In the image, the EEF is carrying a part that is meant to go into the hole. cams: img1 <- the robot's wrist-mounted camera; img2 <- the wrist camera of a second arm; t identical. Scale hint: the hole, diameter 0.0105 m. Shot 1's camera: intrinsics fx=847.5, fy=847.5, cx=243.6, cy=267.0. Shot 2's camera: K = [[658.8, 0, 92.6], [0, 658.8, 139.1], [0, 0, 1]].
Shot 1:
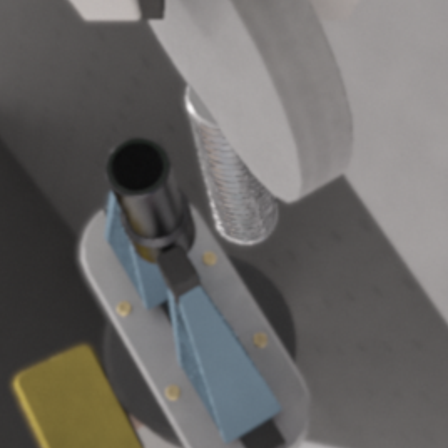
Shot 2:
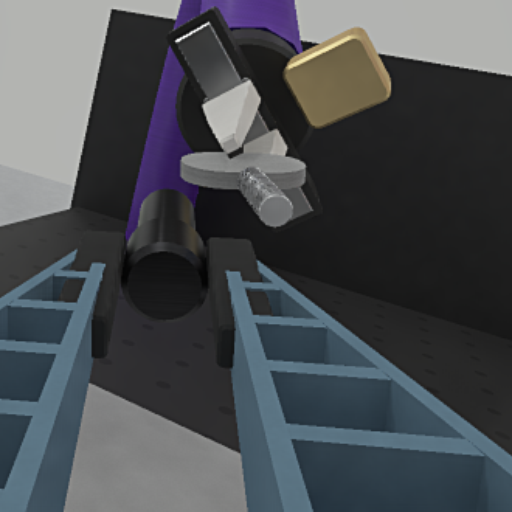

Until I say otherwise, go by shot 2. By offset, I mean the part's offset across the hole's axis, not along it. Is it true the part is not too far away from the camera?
No

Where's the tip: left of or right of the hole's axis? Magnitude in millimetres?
right, 28 mm

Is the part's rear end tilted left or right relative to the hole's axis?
left

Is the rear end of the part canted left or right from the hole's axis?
left
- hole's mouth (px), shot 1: (137, 166)
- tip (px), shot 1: (246, 216)
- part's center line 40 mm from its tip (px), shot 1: (220, 56)
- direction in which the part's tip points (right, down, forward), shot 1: [0.08, 0.39, 0.92]
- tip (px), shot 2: (276, 211)
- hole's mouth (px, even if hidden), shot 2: (167, 214)
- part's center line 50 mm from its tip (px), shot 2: (240, 168)
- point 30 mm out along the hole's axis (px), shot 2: (168, 180)
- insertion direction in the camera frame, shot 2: [-0.12, 0.22, -0.97]
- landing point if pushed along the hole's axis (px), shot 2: (294, 251)
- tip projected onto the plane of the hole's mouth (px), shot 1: (252, 273)
